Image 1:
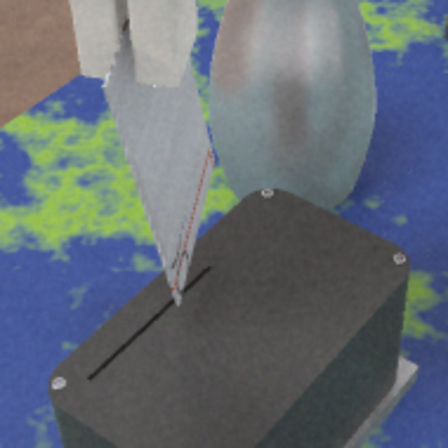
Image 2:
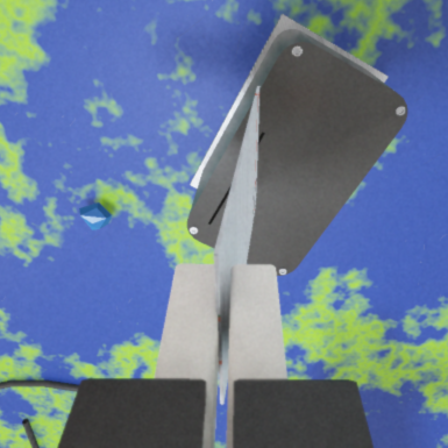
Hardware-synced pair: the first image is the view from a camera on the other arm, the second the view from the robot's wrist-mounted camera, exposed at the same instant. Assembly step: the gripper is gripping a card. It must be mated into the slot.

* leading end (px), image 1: (196, 230)
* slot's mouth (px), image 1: (152, 320)
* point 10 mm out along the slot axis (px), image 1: (149, 297)
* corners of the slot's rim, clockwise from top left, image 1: (88, 376), (206, 267), (210, 269), (92, 379)
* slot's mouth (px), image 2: (234, 181)
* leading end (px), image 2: (256, 149)
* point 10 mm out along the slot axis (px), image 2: (233, 191)
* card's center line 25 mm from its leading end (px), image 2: (249, 185)
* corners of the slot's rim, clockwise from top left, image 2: (261, 133), (264, 134), (211, 223), (208, 222)
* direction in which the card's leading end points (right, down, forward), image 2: [0.12, -0.54, 0.83]
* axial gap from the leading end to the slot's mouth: 16.8 mm
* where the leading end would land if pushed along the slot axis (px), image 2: (256, 135)
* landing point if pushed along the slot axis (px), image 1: (199, 269)
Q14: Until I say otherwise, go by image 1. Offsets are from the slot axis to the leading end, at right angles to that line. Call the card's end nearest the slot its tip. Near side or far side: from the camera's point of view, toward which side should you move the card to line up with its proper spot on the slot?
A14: Near side
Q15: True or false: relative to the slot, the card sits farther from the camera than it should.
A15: True
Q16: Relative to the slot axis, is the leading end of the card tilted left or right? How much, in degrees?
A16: 7.4 deg right
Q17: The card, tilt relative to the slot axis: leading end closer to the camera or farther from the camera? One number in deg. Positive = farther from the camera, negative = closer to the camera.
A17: 6.5
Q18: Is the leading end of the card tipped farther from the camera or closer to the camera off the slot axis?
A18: farther
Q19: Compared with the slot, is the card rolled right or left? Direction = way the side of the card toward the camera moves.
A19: right
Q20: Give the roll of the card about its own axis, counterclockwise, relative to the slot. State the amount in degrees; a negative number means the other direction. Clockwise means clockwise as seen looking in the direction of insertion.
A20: 27.1
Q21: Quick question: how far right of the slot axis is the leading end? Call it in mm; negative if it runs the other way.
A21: 15.9
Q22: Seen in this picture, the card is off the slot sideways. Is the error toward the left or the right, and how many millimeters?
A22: Toward the right, 15.9 mm
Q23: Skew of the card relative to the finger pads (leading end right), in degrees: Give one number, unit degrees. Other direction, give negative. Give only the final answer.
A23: 7.5
